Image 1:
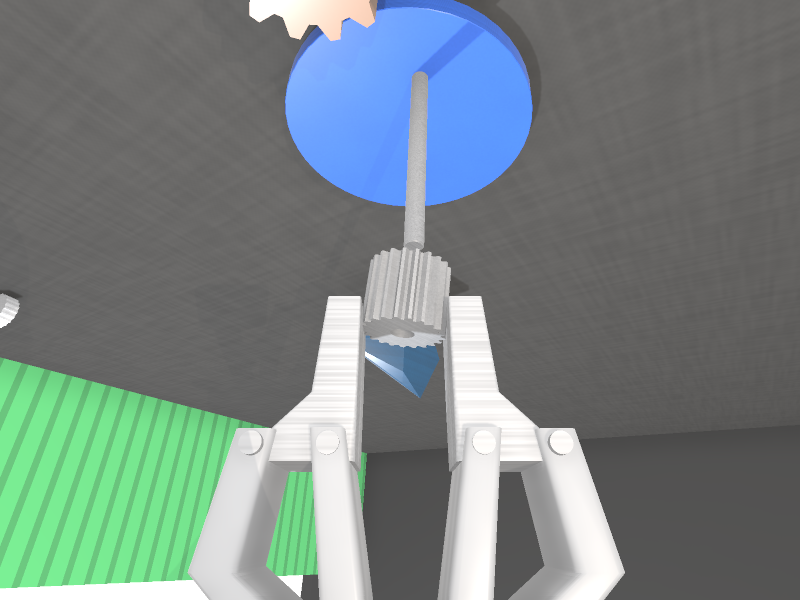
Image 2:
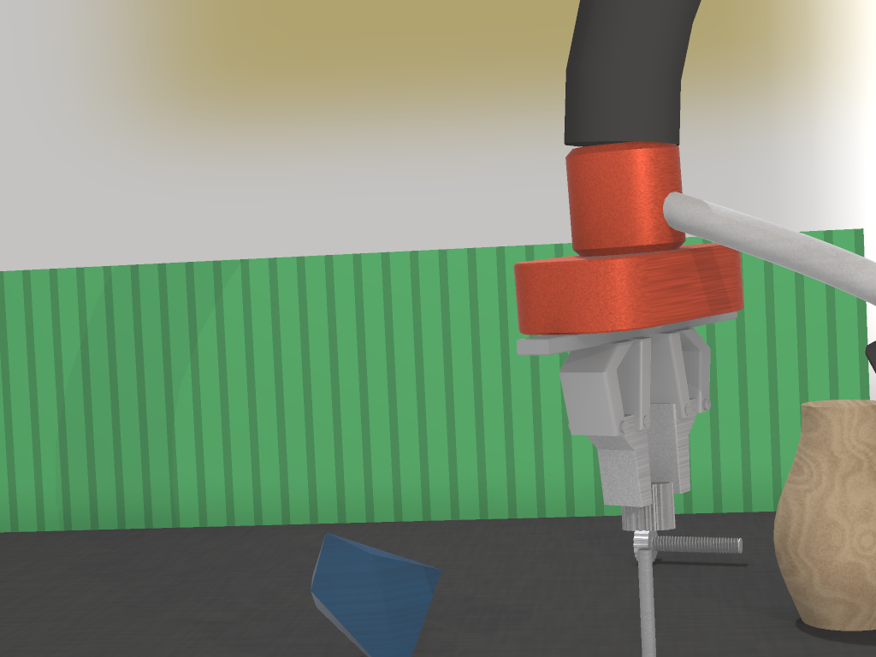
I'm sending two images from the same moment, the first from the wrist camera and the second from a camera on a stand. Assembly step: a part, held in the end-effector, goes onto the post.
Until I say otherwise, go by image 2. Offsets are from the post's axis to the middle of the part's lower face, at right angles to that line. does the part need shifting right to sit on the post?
no
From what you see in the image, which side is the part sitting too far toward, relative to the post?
The right
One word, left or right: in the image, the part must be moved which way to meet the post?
left
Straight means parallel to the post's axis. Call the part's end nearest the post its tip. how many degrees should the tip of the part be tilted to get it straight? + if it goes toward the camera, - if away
-5°
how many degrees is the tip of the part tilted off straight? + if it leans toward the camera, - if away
+5°
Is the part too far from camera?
No
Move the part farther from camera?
Yes
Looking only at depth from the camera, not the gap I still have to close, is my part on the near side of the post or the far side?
It's on the near side.
